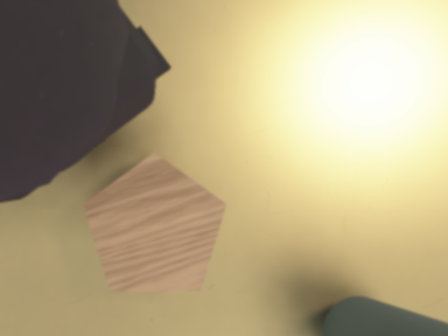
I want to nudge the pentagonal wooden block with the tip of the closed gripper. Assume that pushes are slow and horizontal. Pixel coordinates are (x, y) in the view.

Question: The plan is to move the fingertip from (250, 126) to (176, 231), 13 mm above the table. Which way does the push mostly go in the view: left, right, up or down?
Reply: down

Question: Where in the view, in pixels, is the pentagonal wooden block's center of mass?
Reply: (154, 224)

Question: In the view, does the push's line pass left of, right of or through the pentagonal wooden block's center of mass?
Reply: Right of it

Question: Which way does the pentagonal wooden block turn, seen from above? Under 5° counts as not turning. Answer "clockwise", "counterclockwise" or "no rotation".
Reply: clockwise
